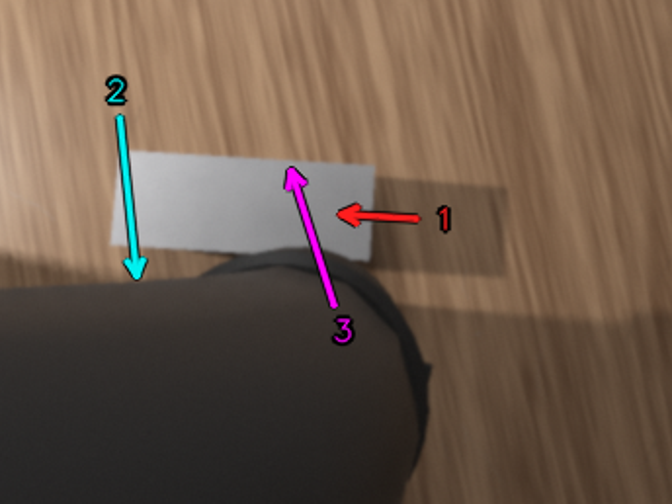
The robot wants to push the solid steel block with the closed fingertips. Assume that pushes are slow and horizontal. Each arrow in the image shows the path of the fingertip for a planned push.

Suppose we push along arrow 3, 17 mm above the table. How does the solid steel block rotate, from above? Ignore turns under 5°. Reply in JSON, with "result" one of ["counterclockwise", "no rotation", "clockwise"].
{"result": "counterclockwise"}
